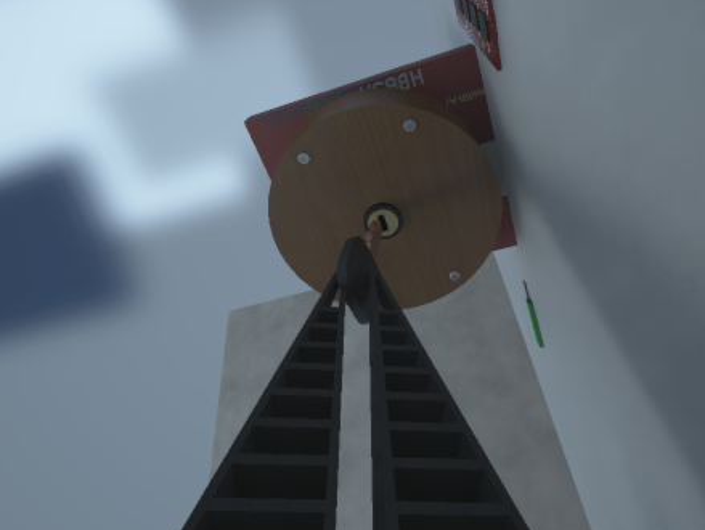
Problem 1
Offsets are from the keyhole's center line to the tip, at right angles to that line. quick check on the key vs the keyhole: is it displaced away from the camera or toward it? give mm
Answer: toward the camera, 3.7 mm
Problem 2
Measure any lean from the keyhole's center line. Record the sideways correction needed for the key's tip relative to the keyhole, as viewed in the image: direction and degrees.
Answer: Left, 8°
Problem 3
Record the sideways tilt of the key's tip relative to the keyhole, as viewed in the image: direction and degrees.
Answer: Right, 8°
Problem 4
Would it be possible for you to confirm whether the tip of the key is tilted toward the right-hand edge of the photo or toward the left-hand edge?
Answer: It is tilted toward the right-hand edge.
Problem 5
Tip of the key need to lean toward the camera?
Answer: No
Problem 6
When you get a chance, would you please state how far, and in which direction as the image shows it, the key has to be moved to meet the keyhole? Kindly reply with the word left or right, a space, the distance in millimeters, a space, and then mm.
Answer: right 2.7 mm
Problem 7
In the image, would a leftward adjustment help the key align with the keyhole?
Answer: No
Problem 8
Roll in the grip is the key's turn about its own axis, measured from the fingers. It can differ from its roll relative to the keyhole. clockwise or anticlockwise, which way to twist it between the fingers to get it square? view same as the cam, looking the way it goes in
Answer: clockwise
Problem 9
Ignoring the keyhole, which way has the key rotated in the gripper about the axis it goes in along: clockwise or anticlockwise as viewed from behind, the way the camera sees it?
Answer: anticlockwise
